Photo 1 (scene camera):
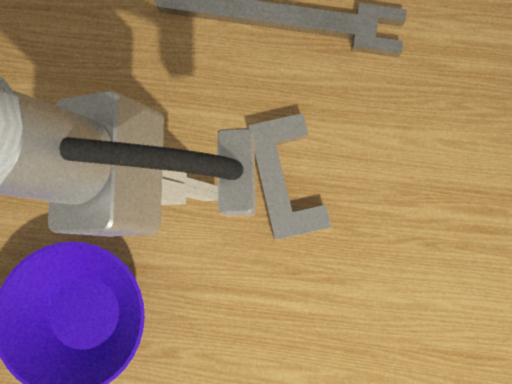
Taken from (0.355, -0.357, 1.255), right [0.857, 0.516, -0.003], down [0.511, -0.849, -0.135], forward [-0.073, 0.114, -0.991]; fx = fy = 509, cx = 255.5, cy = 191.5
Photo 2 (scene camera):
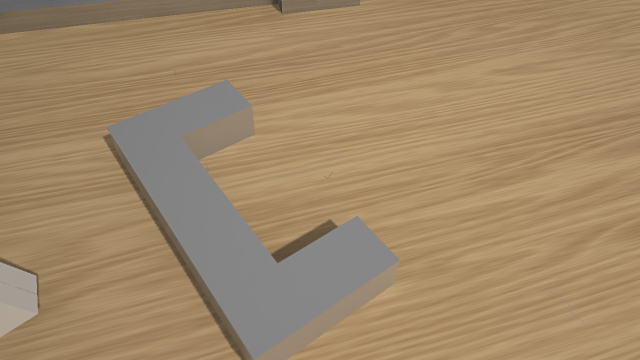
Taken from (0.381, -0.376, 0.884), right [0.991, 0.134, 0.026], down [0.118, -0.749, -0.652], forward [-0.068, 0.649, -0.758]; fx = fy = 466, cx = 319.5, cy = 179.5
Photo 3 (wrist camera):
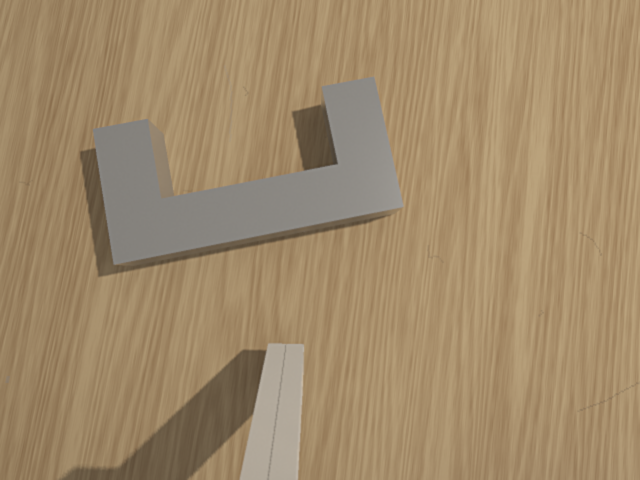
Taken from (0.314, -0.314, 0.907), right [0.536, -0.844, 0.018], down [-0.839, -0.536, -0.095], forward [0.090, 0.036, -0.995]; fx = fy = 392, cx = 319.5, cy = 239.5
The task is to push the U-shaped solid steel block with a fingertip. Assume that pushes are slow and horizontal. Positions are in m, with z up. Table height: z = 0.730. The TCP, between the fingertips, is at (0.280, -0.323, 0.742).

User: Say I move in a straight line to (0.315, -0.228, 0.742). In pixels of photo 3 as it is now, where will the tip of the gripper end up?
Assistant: (143, 167)

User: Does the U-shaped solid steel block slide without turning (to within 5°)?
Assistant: No.
